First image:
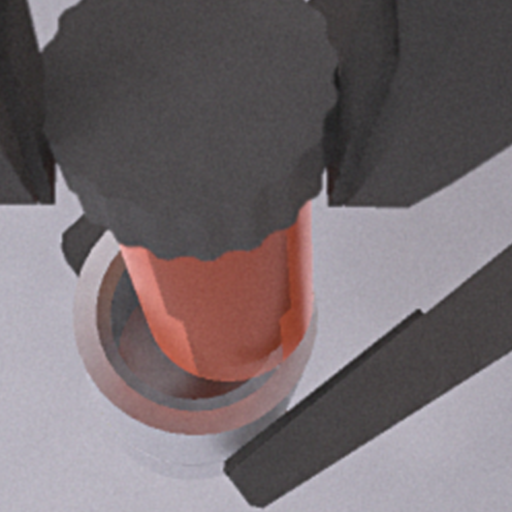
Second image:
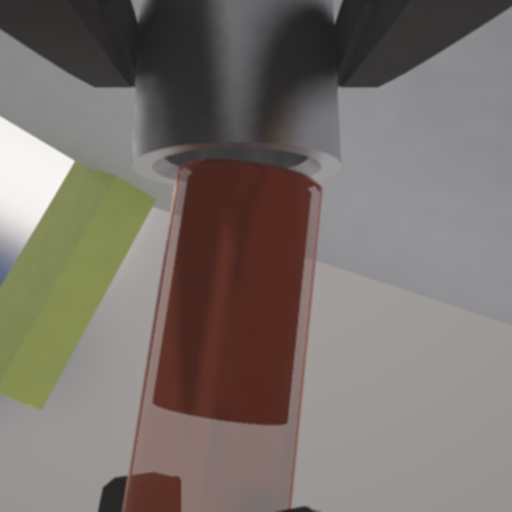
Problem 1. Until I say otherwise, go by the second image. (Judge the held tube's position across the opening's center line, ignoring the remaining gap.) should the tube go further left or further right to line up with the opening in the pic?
further left

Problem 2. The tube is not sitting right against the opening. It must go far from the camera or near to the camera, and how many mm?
Far from the camera, by 4 mm.

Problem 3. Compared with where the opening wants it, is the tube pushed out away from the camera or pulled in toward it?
Pulled in

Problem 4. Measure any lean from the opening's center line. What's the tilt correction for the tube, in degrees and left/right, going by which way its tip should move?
8° left

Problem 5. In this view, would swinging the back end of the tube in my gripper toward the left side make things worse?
Yes

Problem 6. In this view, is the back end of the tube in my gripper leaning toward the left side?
Yes
